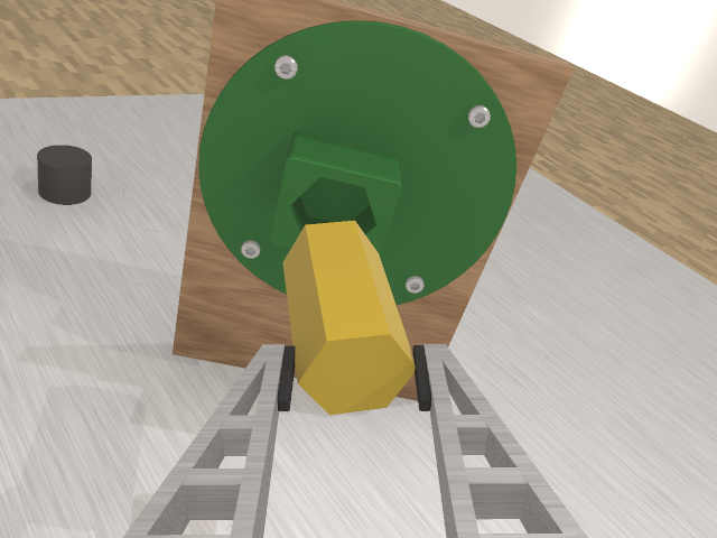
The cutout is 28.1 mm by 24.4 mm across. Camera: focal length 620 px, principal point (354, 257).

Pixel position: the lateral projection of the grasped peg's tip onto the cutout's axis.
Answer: (330, 262)
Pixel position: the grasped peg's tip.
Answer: (331, 257)
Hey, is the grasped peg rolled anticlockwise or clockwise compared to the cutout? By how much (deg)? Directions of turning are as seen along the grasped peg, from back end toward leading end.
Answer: 14° anticlockwise
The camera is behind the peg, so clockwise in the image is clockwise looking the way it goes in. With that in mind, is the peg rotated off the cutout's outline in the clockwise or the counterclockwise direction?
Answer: It's rotated off in the counterclockwise direction.
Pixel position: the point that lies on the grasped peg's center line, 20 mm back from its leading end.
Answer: (341, 303)
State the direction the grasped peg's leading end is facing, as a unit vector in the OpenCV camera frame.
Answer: [-0.16, -0.58, 0.80]
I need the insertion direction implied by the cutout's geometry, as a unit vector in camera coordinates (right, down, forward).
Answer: [0.01, -0.55, 0.83]
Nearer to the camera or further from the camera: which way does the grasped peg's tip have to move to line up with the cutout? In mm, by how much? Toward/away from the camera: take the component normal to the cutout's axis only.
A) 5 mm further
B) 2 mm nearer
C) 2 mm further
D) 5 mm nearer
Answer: C
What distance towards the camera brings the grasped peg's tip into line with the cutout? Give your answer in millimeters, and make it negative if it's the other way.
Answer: -2
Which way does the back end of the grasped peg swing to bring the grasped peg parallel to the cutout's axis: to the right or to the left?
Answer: Left
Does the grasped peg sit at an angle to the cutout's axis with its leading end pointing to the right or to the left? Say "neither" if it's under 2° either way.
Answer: Left
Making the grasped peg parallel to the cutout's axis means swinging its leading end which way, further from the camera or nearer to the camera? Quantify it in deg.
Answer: 1° further
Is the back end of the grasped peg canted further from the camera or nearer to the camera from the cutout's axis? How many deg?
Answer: 1° further
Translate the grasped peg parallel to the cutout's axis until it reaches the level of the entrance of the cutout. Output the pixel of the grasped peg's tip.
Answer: (334, 211)
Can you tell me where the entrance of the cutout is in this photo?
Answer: (333, 215)
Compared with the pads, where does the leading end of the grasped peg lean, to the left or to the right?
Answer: Left
